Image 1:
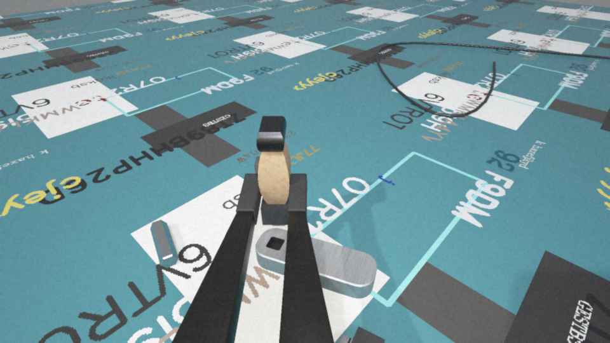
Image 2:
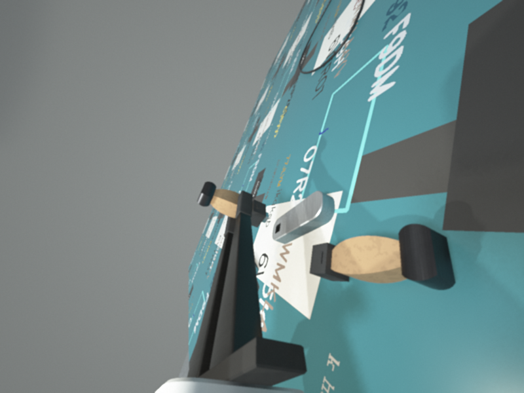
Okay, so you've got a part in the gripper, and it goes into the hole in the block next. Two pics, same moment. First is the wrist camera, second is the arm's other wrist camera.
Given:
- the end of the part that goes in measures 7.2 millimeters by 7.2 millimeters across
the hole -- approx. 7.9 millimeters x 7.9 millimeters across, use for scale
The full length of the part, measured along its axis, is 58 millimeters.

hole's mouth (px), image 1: x=275, y=243
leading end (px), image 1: x=278, y=221
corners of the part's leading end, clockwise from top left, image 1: x=272, y=216, x=286, y=216, x=285, y=226, x=271, y=226
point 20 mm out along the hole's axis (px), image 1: x=273, y=216
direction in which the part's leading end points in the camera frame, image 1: [0.00, 0.79, 0.61]
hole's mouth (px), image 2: x=277, y=228
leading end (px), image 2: x=266, y=218
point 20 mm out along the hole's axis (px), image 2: x=257, y=220
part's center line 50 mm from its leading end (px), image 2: x=210, y=195
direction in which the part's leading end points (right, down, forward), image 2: [0.88, 0.38, 0.28]
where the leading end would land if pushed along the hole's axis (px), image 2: x=278, y=222
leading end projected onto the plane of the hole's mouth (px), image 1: x=280, y=236
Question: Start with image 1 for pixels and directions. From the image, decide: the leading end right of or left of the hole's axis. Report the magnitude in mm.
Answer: right, 2.8 mm
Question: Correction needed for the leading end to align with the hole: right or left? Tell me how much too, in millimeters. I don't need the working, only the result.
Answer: left, 2.8 mm
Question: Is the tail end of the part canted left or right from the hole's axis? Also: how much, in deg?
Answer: 0 degrees
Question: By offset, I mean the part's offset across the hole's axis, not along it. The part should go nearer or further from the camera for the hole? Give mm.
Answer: Nearer, 4.2 mm.
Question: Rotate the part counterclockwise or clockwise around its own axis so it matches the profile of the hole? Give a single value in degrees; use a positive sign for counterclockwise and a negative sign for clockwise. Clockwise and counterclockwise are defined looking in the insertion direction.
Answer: -21
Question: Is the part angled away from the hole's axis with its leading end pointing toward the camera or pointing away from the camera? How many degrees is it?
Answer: 0 degrees
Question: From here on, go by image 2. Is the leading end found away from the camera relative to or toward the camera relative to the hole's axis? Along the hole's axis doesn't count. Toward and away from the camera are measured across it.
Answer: away
